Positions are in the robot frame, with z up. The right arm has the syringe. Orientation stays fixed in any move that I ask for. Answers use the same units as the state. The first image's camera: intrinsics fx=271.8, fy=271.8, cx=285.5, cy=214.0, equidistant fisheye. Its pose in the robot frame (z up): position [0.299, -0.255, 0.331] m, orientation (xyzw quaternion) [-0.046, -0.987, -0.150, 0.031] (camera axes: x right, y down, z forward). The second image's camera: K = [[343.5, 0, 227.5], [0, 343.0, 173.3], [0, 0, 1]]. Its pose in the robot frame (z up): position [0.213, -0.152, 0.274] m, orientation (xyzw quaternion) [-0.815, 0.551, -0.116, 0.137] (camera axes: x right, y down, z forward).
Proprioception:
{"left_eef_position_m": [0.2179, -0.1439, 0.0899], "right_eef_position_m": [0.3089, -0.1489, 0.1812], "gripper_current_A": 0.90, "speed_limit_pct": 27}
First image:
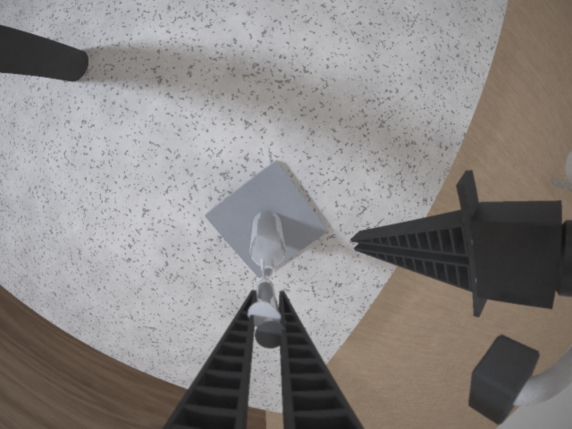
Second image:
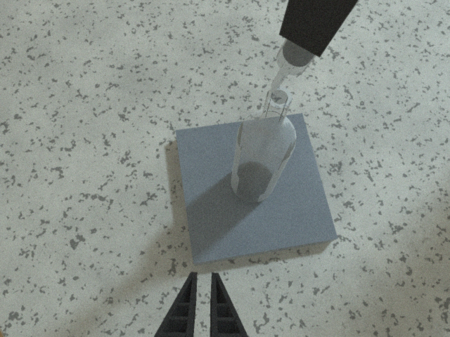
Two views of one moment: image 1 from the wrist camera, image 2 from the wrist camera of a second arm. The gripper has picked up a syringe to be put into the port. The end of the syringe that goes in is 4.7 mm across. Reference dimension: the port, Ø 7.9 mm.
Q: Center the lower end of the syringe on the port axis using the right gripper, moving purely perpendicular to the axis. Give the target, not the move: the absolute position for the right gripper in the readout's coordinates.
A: [0.3044, -0.1529, 0.1812]
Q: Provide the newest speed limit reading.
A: 27%
